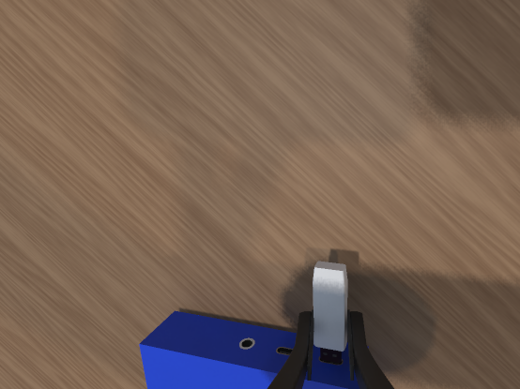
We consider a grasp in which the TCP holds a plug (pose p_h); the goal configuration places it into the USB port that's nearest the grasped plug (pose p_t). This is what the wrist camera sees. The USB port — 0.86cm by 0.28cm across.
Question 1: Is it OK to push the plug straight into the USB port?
Yes. It's lined up and straight, so guide it straight in.

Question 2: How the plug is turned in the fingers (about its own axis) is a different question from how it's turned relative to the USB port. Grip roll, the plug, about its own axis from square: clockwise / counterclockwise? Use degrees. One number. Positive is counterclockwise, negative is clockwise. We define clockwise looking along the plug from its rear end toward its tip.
-15

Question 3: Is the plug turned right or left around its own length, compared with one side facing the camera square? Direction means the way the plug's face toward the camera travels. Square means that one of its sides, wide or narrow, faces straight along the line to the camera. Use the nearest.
left
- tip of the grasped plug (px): x=330, y=359
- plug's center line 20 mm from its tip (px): x=330, y=314
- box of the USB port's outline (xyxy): [319, 355, 341, 364]
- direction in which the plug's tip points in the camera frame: [0.00, 0.96, 0.29]
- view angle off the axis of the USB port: 47°

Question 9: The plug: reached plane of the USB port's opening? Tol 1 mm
yes
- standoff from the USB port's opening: 0 mm
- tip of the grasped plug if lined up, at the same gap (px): x=330, y=359
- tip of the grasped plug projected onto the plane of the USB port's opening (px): x=330, y=359
